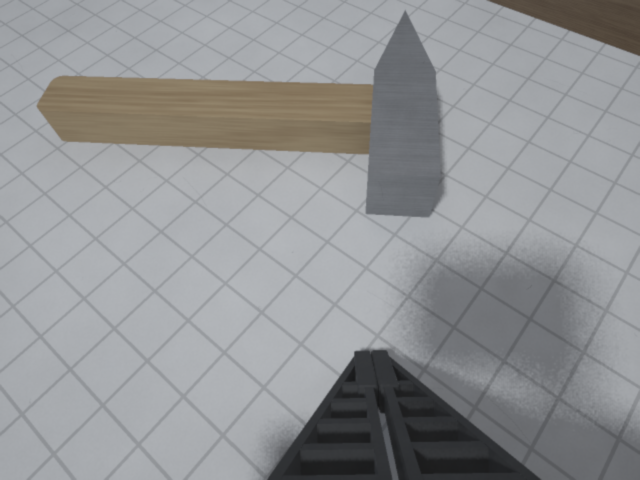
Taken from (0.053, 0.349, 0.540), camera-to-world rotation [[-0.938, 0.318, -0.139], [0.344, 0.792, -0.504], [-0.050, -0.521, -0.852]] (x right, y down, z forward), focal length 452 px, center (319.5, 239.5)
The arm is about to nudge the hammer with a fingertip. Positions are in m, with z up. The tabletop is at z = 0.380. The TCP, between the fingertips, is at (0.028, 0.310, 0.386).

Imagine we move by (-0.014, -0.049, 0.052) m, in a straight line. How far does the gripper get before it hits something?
All the way

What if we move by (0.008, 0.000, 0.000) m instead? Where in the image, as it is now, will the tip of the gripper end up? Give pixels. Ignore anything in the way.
(349, 370)

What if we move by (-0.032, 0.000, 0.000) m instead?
(455, 329)

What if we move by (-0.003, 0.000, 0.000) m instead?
(378, 358)
